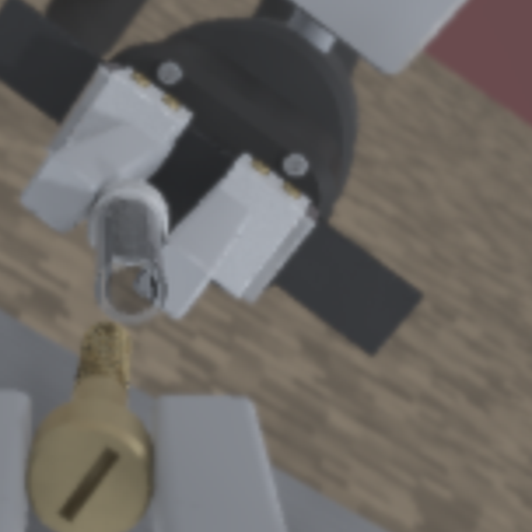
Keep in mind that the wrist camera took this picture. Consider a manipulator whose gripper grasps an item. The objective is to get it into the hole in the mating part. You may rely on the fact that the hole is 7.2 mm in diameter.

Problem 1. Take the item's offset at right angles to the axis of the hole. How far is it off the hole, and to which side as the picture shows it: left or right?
3.3 mm to the left
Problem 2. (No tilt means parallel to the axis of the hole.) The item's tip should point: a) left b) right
a
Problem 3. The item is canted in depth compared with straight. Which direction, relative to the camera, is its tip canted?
Away from the camera
